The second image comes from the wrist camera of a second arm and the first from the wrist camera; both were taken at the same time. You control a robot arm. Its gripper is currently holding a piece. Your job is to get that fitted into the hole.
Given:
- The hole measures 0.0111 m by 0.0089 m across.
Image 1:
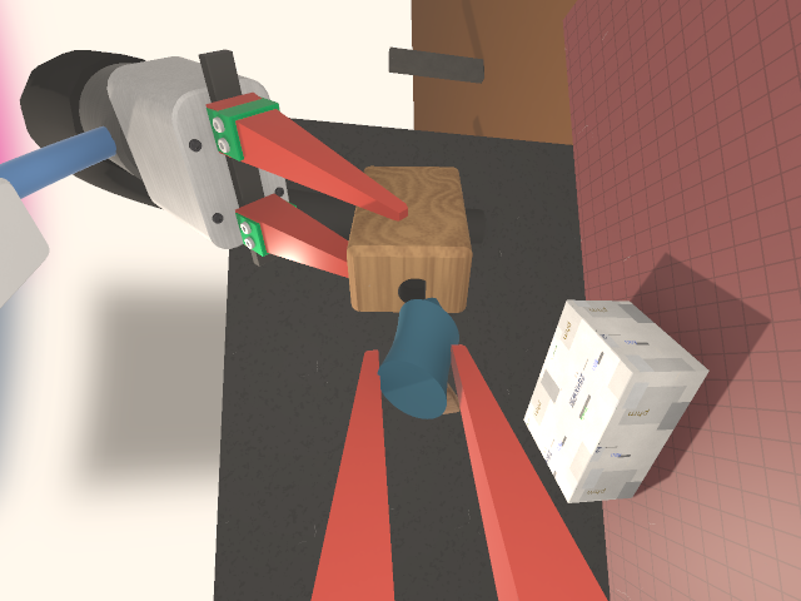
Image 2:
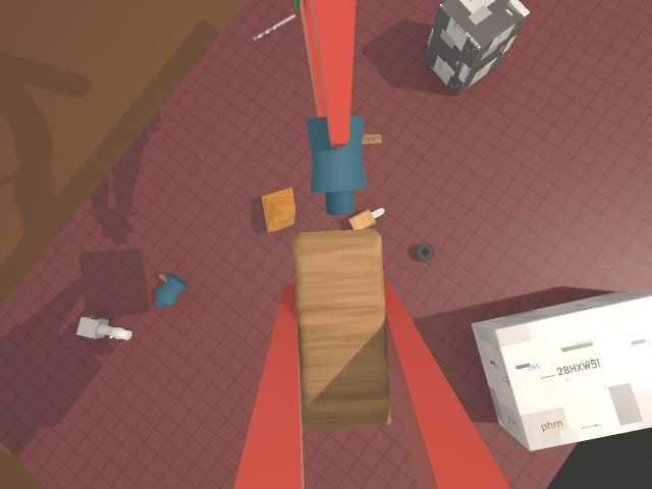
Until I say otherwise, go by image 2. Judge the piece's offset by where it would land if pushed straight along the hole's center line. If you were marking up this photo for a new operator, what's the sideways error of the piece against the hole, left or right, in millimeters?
Right, 1 mm

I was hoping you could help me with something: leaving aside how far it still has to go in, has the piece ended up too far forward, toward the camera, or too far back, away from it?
back

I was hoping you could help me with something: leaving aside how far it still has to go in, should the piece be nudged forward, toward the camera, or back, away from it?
forward

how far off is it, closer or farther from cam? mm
farther, 6 mm

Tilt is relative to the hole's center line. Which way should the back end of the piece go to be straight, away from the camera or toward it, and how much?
Away from the camera, 12 degrees.
